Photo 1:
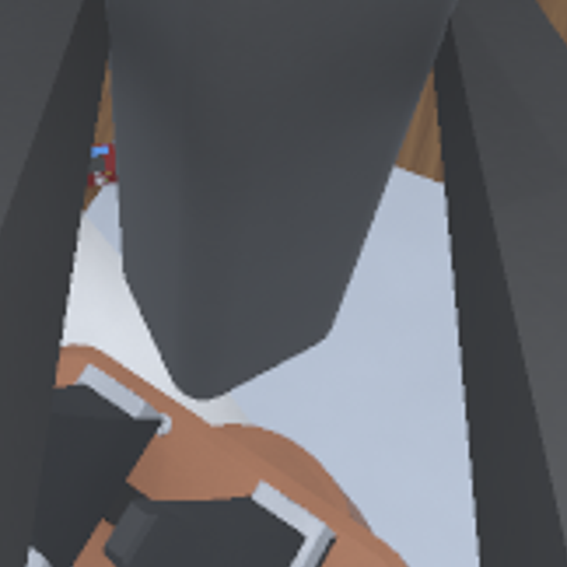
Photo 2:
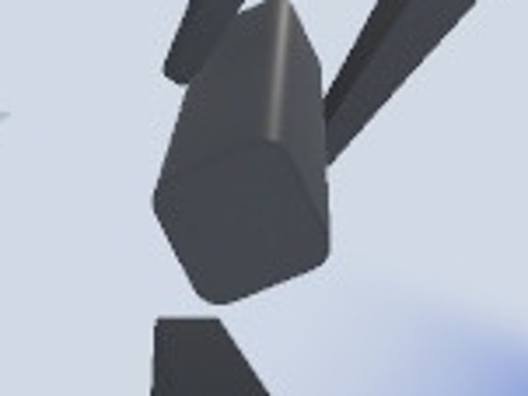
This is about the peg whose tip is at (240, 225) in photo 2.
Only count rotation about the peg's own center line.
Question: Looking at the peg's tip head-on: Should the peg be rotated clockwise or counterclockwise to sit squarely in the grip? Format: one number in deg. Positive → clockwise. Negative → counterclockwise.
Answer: -28
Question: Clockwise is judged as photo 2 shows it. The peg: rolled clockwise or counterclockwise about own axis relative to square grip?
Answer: Clockwise
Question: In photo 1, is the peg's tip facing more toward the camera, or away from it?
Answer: Away
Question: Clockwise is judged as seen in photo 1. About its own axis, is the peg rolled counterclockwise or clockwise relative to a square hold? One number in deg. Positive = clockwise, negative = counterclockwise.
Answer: -28
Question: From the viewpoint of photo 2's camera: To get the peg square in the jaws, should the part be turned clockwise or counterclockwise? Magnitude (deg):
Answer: 28° counterclockwise
